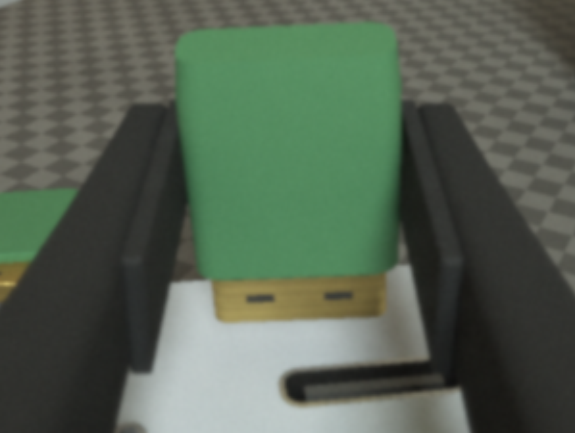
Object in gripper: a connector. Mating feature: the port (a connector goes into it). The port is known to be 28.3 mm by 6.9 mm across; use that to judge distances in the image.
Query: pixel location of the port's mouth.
x=374, y=380
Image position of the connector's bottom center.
x=300, y=308
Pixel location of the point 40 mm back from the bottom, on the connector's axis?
x=288, y=89
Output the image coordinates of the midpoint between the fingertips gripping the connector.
x=292, y=145
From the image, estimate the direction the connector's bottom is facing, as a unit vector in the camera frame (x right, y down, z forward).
[0.05, 0.88, 0.47]
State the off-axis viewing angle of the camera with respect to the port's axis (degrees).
48 deg
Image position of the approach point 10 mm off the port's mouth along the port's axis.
x=376, y=329
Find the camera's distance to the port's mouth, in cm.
14.4 cm
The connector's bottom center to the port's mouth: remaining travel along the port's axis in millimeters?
8 mm
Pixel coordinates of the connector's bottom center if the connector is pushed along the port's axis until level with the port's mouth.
x=300, y=346
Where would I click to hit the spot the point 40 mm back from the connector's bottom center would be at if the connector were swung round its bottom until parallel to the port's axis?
x=301, y=80
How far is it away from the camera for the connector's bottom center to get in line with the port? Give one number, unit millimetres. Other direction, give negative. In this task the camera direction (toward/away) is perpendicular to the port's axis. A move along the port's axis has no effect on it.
-7
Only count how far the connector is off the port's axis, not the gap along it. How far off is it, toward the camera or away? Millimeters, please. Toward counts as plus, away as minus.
-7 mm
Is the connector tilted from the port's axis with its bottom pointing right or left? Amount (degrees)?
right, 2 deg
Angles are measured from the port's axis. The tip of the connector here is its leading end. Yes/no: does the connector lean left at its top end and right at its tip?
yes
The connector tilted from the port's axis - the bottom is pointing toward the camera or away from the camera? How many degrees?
away, 5 deg
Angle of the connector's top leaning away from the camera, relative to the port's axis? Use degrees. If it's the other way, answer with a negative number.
-5
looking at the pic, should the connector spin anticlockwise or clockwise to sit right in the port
anticlockwise
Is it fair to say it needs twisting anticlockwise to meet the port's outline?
Yes
